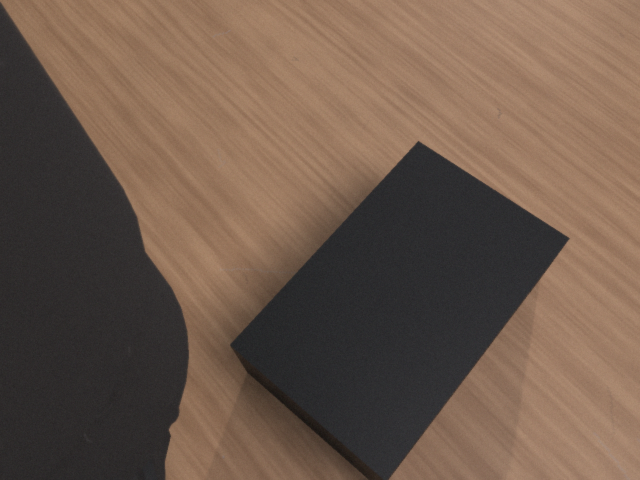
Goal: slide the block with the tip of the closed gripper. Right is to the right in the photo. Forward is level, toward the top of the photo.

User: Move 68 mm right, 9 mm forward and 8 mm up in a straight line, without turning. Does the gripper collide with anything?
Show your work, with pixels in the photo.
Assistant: Path of the gripper's tip: [151, 428] to [384, 389]
Height above the table: 12 mm to 20 mm
After 29 mm, a finger hits the block at [246, 357].
Answer: Yes.
